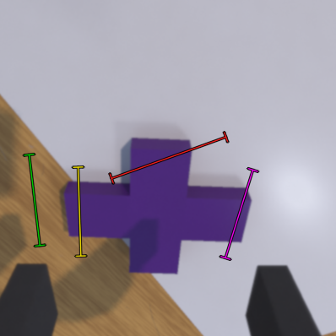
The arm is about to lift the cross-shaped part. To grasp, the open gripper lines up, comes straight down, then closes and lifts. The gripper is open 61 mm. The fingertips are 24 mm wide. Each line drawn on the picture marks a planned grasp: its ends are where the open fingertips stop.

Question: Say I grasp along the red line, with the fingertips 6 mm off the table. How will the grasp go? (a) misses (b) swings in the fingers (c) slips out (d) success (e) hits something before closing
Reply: e
